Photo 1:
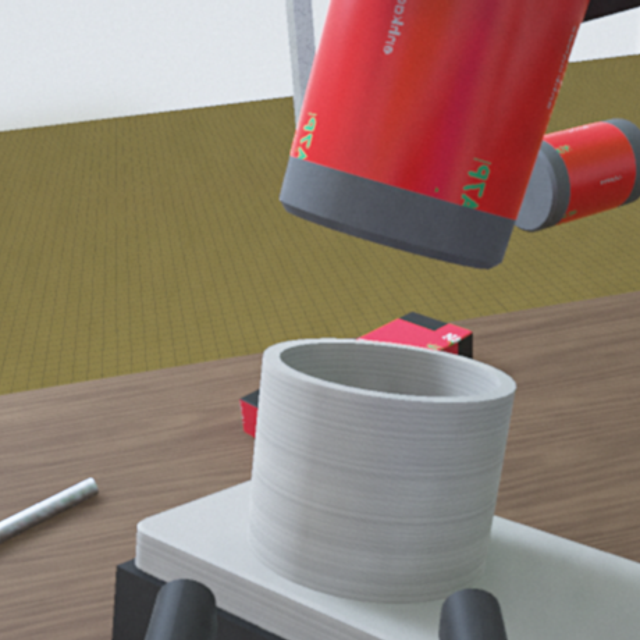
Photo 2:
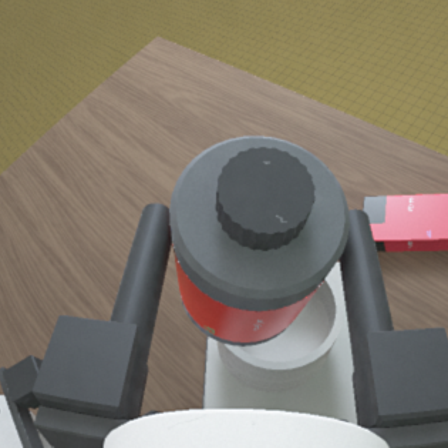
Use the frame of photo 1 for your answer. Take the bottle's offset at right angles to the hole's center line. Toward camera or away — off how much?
18 mm toward the camera.
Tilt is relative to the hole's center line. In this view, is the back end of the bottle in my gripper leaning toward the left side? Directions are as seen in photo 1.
No
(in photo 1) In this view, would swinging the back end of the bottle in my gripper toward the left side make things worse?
No
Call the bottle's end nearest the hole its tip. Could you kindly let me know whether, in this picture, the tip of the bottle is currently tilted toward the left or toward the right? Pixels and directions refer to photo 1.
The tip is tilted toward the left.
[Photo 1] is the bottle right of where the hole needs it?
no
